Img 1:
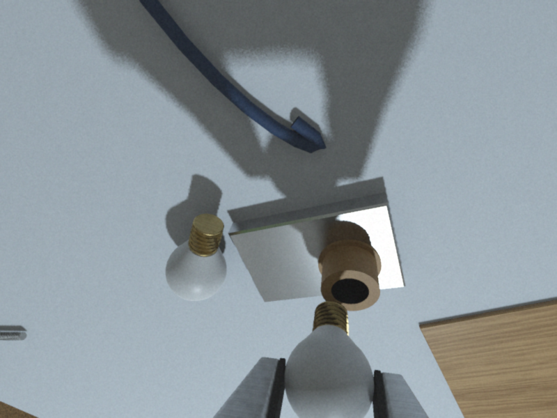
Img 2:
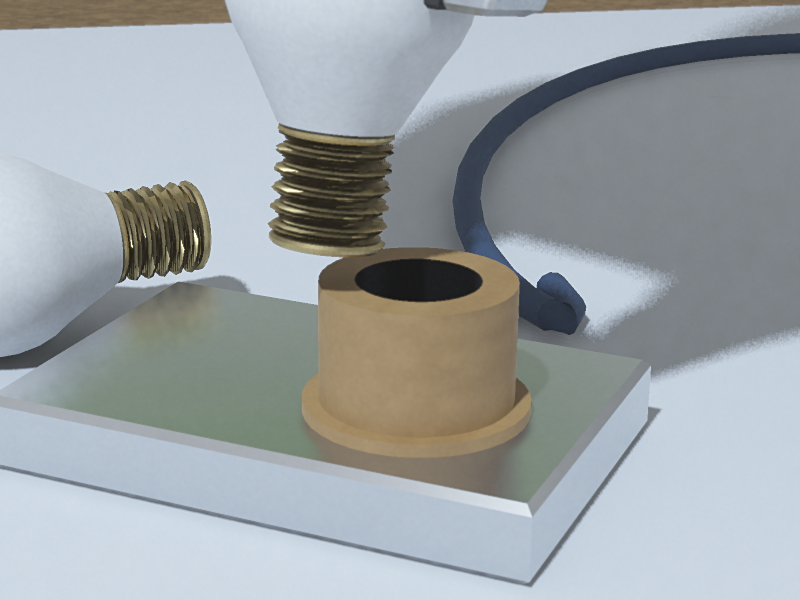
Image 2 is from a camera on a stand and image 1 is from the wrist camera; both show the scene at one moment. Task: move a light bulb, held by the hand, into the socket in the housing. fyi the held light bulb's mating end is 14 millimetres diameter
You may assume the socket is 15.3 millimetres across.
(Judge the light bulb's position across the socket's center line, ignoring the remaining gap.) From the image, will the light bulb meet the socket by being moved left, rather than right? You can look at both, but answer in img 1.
No

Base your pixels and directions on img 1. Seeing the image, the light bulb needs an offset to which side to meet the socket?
The right

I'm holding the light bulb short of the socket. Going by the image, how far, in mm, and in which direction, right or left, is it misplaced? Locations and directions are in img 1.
7.6 mm, left

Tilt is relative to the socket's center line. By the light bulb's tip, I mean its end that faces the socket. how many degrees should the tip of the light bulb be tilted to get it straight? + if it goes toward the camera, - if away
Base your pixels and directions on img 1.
+9°

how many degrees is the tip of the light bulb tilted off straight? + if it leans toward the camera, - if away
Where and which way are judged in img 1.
-9°

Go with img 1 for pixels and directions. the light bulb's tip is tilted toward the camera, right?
no

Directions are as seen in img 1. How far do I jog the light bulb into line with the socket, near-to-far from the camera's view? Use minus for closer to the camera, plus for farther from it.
-8.1 mm

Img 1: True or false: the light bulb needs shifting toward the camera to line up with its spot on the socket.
True

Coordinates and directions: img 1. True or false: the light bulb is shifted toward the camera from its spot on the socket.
False
